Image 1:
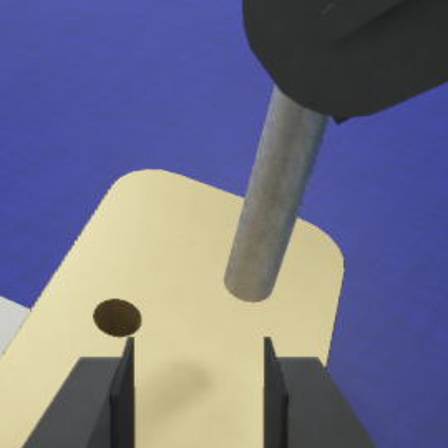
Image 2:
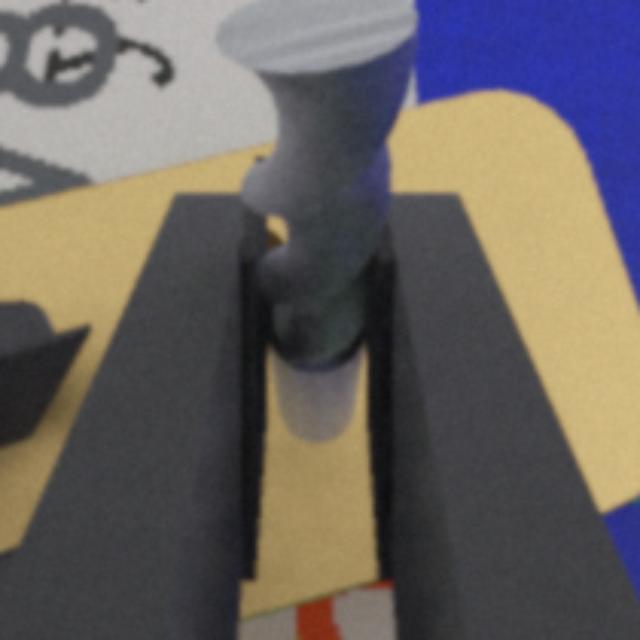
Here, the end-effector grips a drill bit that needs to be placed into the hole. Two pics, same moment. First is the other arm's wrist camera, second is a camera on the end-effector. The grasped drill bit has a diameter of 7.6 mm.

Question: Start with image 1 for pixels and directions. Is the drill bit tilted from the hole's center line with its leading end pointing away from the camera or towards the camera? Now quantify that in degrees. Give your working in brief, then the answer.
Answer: If it were straight, the drill bit would be seen about 46° from end-on
It's seen about 44° from end-on
Its tail end leans 46 - 44 = 2° towards the camera, so its leading end points away from the camera
Final answer: 2° away
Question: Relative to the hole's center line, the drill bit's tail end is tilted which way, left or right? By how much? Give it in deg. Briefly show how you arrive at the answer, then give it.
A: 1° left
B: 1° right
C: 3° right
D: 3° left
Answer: Leading end at [247, 286]
30 mm back along its center line: [296, 124]
If it were straight, that would be at [310, 124]
The difference has a component of 14.6 px left
At about 8.1 px/mm, that's 14.6 / 8.1 = 1.8 mm
Its tail end leans asin(1.8 / 30) = 3° that way, so its leading end points right
Final answer: D
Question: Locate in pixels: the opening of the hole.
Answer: [117, 317]
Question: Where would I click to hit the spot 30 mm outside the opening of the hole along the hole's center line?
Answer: [151, 176]
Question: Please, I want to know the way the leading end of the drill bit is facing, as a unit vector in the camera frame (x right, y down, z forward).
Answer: [-0.16, 0.74, 0.65]
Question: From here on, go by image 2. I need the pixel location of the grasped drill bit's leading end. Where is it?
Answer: [316, 403]
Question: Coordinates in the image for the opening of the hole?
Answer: [254, 260]
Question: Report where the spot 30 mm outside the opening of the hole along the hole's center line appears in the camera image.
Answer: [256, 198]
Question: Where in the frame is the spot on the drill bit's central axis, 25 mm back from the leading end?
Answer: [316, 359]
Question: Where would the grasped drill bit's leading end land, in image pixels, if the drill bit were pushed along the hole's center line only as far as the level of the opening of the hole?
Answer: [310, 417]
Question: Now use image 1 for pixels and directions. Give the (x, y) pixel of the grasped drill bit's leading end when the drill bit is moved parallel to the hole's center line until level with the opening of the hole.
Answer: [223, 348]
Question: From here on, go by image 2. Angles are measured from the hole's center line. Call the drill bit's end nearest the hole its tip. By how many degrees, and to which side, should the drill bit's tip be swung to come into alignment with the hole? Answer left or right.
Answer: 3 degrees, left
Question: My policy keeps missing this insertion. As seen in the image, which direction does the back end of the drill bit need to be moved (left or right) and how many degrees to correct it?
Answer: Right, 3 degrees
